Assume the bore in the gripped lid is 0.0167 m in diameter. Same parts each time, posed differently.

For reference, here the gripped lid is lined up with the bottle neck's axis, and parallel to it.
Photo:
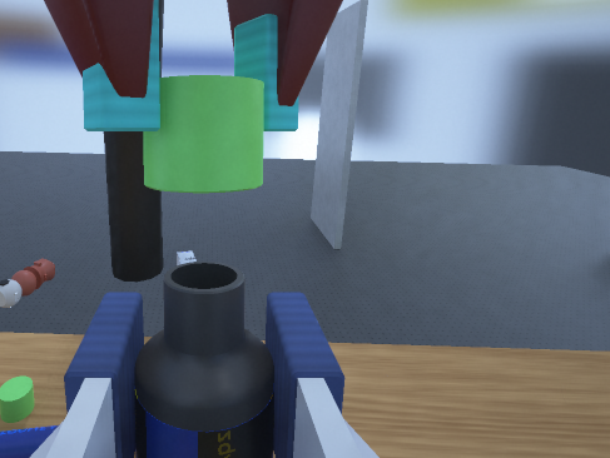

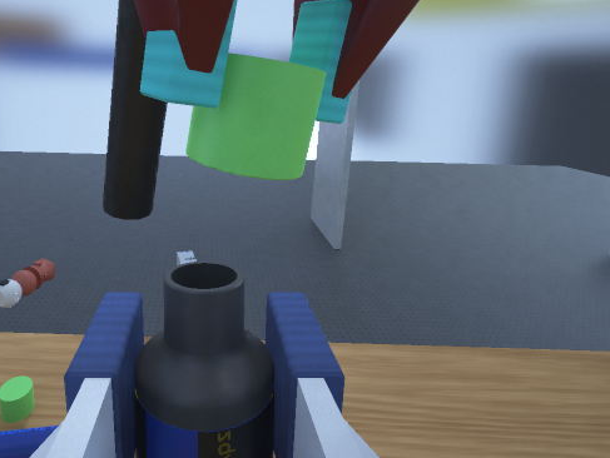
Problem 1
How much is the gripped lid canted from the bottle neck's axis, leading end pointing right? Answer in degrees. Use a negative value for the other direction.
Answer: -10
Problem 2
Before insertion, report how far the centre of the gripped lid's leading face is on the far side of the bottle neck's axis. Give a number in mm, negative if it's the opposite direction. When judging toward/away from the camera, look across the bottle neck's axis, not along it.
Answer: 1.0
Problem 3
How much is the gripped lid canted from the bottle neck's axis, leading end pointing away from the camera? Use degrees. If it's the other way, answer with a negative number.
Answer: 8
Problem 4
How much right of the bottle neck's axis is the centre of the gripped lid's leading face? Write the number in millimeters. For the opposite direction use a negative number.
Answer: 7.3

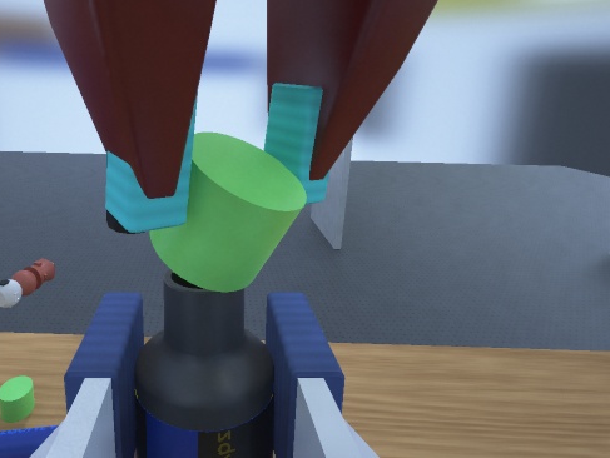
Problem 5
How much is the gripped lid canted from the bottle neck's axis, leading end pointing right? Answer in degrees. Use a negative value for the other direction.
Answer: -24
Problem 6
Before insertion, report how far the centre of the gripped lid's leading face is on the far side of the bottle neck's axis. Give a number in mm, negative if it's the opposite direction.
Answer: -0.2
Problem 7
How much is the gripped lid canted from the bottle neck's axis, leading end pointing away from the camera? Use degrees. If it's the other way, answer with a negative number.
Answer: 24
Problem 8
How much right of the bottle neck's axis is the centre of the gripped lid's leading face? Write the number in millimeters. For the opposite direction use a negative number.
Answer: 0.1

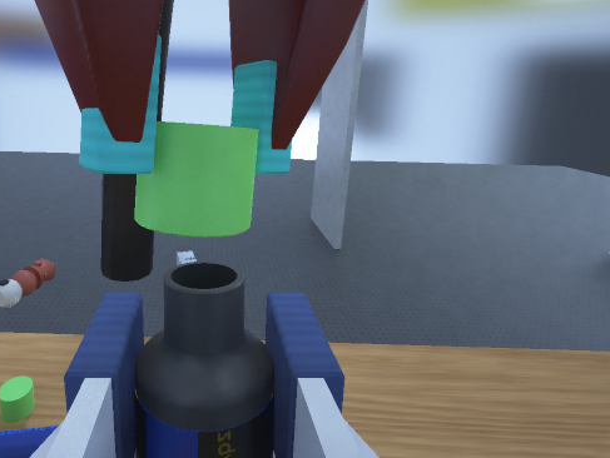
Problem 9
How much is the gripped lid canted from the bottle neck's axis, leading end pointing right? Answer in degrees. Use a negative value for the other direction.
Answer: -4
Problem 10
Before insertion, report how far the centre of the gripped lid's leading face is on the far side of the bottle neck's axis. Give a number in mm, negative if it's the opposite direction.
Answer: 1.0
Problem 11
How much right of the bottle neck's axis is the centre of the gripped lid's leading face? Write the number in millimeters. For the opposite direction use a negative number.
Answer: -2.1

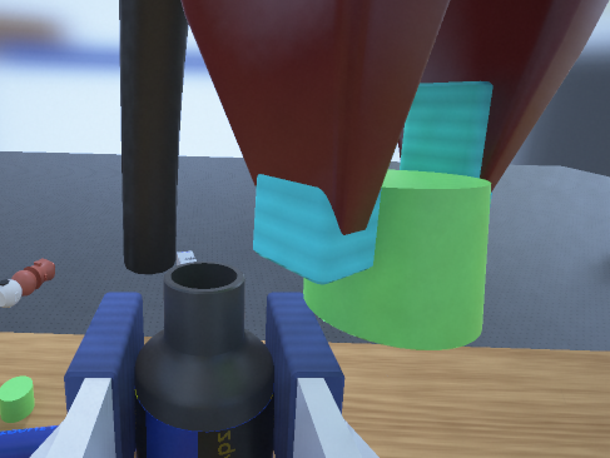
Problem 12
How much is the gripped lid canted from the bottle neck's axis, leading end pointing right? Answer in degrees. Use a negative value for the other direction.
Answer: 0
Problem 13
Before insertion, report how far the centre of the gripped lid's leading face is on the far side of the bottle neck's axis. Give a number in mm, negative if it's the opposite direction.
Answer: -12.1
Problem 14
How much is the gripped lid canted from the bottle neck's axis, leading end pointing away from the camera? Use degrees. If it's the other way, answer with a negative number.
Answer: 0
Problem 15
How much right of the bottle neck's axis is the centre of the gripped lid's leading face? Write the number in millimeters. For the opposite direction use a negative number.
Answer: 28.3

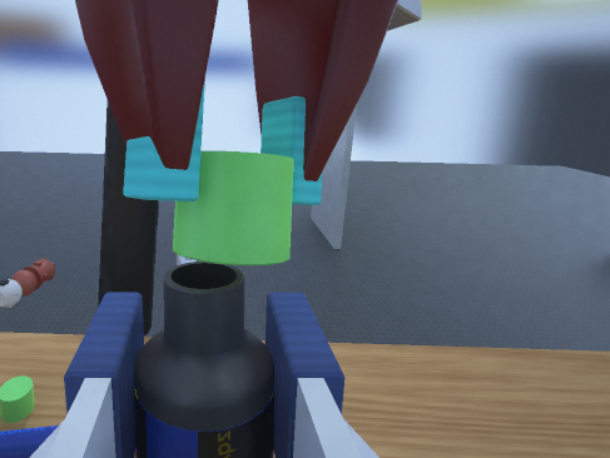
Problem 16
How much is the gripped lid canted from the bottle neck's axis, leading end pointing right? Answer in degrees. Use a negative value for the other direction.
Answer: -3
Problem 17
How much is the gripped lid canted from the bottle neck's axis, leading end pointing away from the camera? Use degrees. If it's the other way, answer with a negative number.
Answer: -9
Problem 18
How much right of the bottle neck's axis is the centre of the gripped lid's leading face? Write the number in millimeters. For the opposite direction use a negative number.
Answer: 5.0

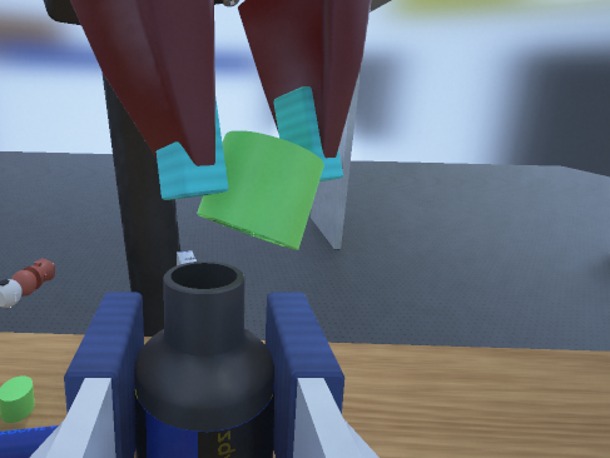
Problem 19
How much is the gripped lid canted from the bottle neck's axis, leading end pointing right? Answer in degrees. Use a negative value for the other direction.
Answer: -19
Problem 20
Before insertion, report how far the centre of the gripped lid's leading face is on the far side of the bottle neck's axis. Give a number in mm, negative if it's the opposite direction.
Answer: 7.2
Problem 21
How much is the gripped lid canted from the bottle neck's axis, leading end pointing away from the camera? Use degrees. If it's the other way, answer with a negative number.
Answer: -16
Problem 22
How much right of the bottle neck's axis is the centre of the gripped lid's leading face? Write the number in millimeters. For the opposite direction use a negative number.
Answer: 8.2

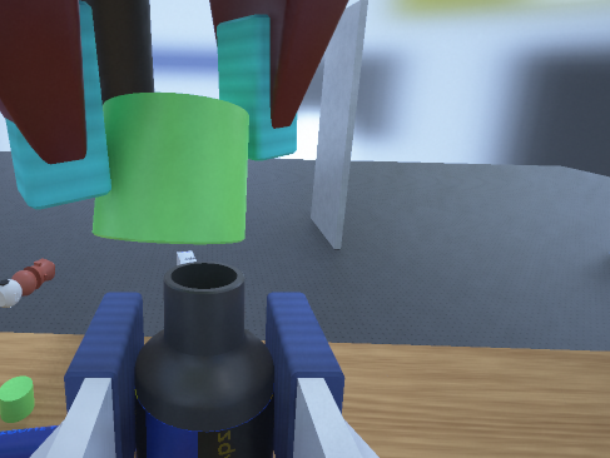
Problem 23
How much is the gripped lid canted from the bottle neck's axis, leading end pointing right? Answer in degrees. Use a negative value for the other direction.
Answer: -4
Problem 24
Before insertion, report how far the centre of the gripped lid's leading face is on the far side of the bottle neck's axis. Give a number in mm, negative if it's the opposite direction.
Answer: -14.5
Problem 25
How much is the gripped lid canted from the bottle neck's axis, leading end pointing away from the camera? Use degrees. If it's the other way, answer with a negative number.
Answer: -11
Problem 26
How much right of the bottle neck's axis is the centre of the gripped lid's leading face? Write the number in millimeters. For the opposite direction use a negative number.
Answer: -5.6
